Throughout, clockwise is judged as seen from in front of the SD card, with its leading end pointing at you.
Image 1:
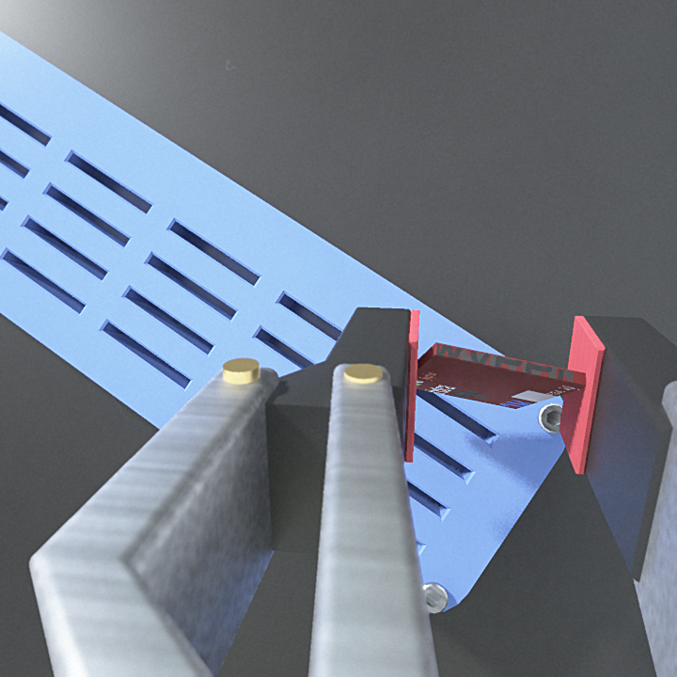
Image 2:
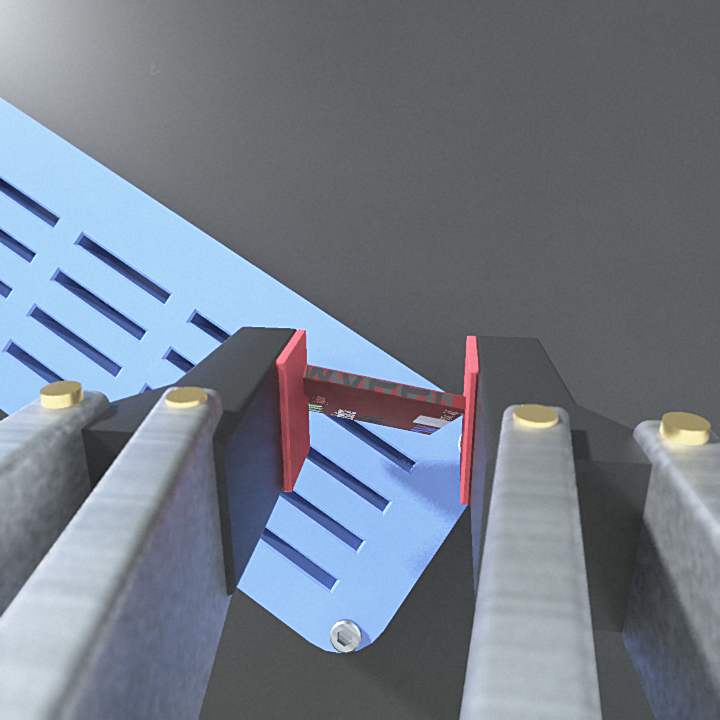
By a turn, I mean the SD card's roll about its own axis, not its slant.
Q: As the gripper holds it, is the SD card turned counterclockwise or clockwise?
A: Counterclockwise
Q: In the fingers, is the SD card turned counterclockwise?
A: Yes
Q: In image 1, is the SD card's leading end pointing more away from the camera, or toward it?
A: Away
